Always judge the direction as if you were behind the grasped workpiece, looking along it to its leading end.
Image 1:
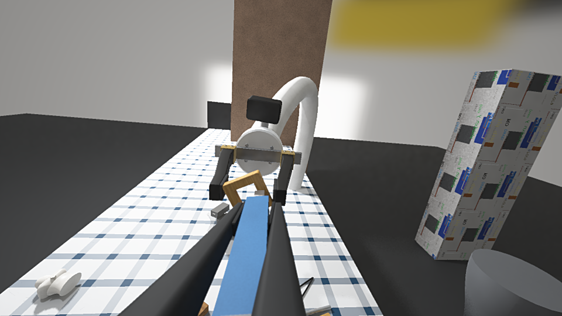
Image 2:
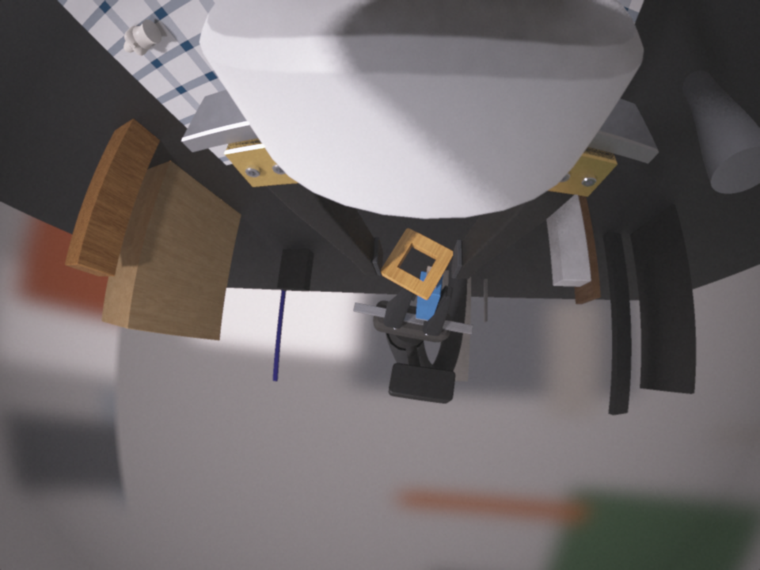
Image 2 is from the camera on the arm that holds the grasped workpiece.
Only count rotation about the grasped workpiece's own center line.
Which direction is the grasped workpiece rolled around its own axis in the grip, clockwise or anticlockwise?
Clockwise
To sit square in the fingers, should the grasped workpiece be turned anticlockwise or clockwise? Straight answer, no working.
Anticlockwise
